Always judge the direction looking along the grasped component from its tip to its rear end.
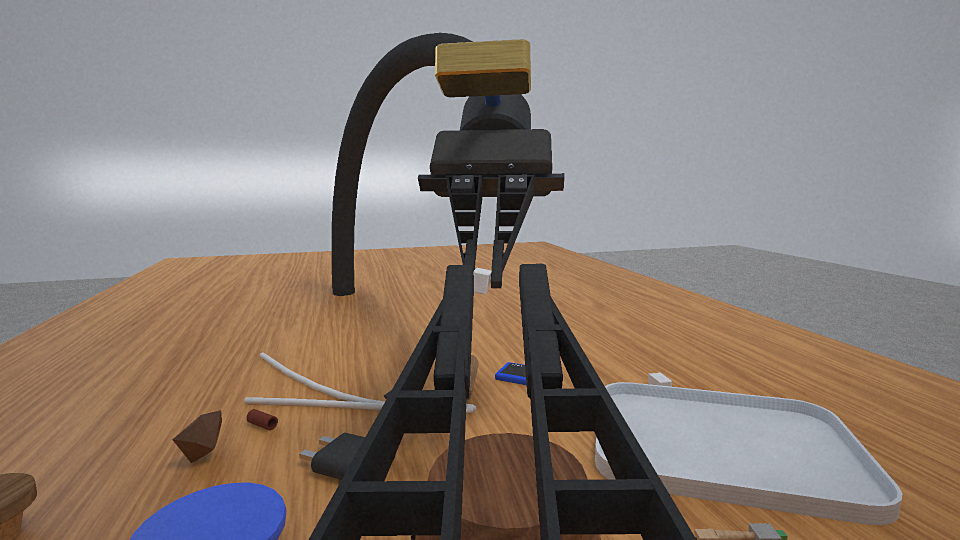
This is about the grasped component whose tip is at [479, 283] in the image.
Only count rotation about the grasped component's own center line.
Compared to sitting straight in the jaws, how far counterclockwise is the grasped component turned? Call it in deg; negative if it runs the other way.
-12
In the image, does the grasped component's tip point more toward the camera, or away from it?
toward
